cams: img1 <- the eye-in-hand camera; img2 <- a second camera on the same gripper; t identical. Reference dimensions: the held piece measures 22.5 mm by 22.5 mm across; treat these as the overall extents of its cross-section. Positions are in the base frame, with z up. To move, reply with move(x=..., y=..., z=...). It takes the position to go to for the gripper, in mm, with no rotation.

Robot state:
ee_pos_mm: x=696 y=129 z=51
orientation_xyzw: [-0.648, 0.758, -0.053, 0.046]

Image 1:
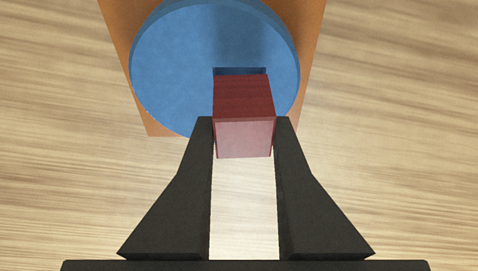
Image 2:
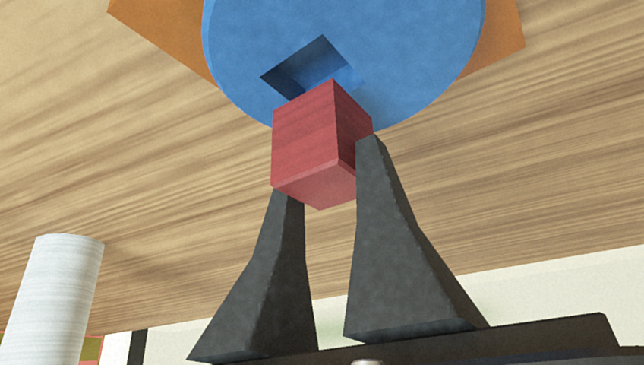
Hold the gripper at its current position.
move(x=696, y=129, z=51)
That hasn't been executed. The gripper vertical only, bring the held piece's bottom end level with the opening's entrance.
move(x=696, y=129, z=41)
